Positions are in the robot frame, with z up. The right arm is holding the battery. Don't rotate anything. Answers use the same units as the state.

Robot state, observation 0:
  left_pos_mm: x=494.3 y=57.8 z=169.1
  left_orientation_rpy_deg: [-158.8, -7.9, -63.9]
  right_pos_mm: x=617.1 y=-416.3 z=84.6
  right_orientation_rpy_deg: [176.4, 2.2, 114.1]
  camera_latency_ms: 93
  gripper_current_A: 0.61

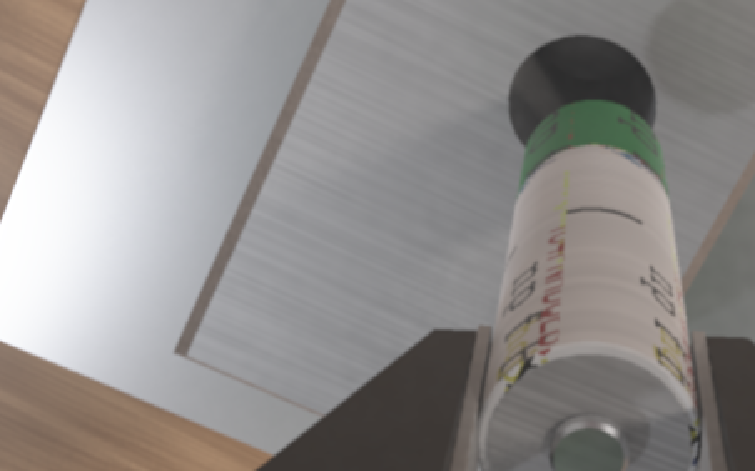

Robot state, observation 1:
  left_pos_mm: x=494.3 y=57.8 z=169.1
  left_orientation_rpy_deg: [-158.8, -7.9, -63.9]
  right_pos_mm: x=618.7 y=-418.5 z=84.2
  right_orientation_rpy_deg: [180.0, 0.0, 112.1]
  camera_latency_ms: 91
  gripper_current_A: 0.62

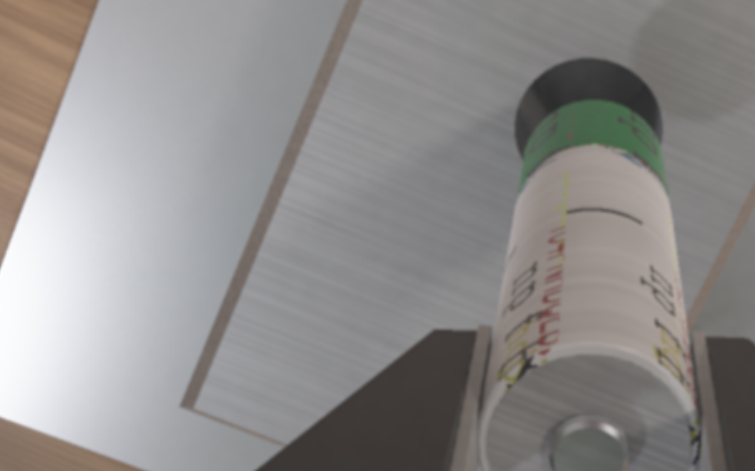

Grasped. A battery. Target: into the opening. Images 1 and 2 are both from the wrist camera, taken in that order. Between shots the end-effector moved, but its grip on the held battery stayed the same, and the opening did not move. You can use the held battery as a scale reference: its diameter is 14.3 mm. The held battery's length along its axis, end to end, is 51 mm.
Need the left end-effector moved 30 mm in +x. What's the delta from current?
x=30.0 y=0.0 z=0.0
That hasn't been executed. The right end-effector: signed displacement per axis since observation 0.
x=1.6 y=-2.2 z=-0.4
